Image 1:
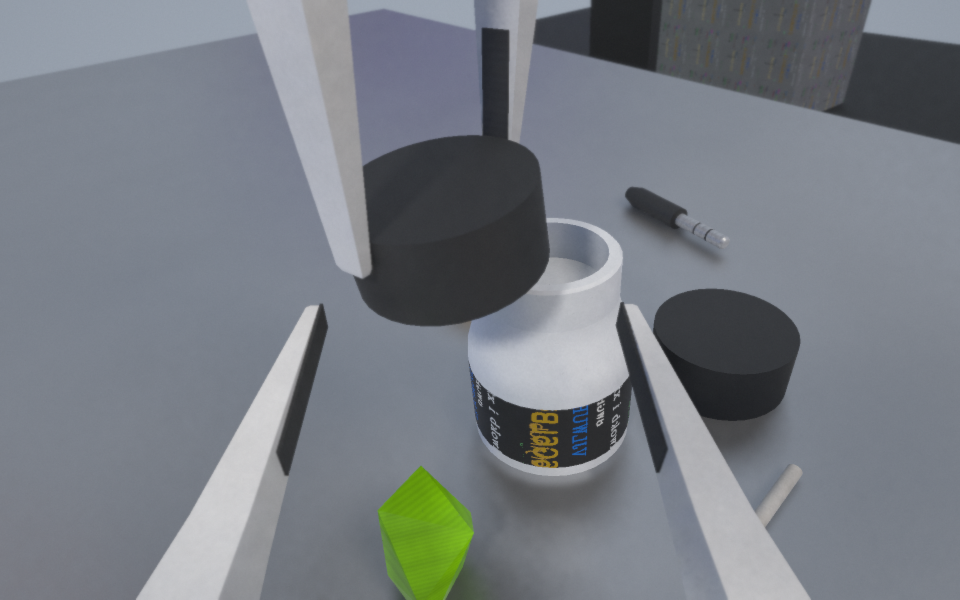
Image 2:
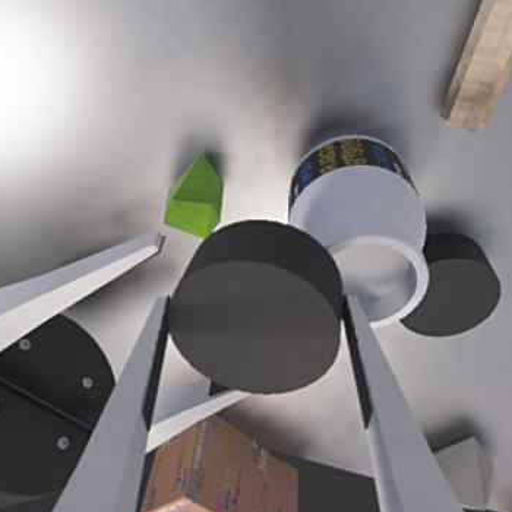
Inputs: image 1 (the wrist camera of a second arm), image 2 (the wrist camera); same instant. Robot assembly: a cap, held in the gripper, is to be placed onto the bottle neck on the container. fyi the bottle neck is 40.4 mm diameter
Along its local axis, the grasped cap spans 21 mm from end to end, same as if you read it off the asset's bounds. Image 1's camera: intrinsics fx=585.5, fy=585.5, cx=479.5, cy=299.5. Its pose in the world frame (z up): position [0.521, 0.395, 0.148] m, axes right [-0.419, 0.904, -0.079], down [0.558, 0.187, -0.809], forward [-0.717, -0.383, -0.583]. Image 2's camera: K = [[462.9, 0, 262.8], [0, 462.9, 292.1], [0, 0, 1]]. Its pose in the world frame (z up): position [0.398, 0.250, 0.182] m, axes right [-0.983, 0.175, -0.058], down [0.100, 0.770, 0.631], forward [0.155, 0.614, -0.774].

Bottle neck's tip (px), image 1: (548, 251)
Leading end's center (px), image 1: (453, 261)
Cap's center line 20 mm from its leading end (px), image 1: (434, 187)
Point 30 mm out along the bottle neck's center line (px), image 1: (547, 147)
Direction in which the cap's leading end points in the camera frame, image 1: [0.17, 0.76, 0.63]
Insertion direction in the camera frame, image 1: [0.08, 0.81, 0.58]
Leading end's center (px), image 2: (264, 288)
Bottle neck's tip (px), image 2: (365, 286)
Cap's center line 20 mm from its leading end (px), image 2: (252, 332)
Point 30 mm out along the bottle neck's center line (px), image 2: (377, 353)
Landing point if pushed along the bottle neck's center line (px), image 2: (266, 263)
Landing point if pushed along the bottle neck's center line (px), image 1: (458, 303)

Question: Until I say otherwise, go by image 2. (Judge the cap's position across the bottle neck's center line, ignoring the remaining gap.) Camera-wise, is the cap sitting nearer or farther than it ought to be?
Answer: nearer

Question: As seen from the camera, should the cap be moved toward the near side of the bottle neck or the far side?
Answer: far

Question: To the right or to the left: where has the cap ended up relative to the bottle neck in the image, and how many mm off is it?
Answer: To the left, 31 mm

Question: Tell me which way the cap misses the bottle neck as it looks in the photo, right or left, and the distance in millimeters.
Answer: Left, 31 millimeters

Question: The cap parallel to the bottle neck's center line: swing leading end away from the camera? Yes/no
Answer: No

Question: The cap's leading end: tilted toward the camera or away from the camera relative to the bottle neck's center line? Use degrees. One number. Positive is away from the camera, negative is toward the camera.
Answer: 3.0

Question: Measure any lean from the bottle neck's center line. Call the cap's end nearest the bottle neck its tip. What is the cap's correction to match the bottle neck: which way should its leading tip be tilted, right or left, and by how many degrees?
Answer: Left, 5.8 degrees

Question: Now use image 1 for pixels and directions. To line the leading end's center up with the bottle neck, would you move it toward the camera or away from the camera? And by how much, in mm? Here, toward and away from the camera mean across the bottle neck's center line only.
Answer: Away, 22 mm

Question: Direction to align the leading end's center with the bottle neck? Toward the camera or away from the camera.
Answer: Away

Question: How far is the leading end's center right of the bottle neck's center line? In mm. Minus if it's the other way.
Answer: -25

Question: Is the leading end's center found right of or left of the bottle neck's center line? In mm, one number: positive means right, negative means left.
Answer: -25
